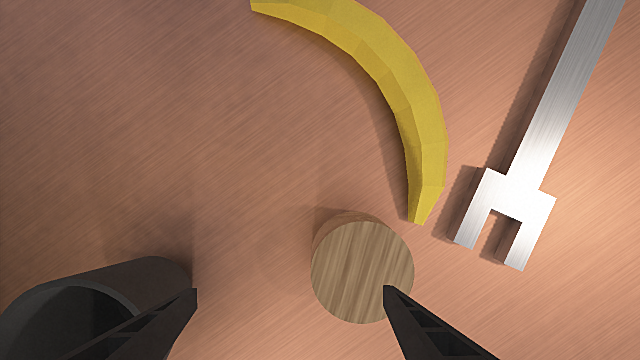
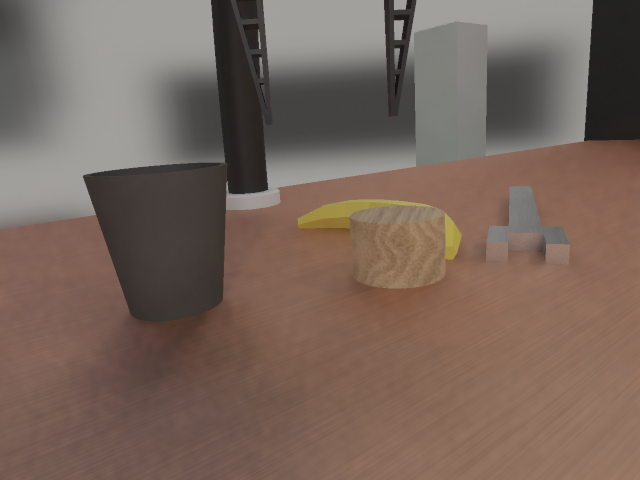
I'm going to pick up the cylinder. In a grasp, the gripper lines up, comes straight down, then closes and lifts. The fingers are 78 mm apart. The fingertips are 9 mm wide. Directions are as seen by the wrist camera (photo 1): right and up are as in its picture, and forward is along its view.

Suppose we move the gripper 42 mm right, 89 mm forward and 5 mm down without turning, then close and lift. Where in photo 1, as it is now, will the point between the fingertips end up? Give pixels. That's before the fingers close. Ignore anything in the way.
(364, 261)

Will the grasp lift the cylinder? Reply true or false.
true

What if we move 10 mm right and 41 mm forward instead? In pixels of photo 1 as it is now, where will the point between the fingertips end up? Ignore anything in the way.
(316, 271)

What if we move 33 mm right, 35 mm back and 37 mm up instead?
(382, 216)

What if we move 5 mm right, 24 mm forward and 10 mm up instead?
(305, 259)

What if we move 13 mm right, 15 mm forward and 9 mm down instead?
(322, 305)

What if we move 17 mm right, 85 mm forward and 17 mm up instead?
(327, 228)

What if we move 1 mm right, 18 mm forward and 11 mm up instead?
(296, 261)

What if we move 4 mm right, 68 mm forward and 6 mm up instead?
(307, 250)
